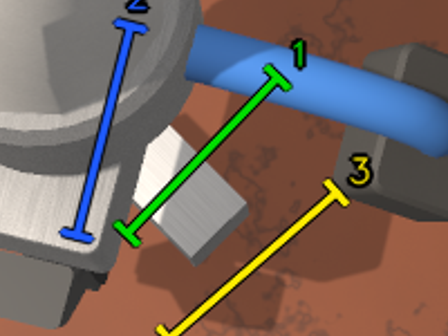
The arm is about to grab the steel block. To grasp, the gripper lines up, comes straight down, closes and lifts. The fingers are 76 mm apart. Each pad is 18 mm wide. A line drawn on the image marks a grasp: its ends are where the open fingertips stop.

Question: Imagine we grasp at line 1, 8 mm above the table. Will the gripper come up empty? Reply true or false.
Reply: false
